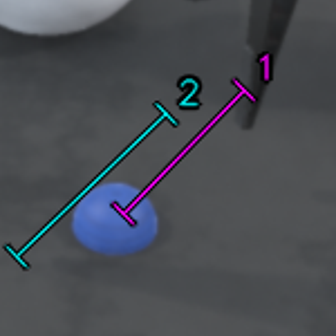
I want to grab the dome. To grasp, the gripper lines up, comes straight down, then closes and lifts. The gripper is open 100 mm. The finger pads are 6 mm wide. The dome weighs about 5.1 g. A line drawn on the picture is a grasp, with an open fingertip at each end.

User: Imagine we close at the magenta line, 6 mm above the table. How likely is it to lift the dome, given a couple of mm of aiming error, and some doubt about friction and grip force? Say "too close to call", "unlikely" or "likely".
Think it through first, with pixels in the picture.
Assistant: Open fingertips: [123, 213] and [244, 90]
Way in: a finger hits the dome at [120, 194].
Answer: unlikely
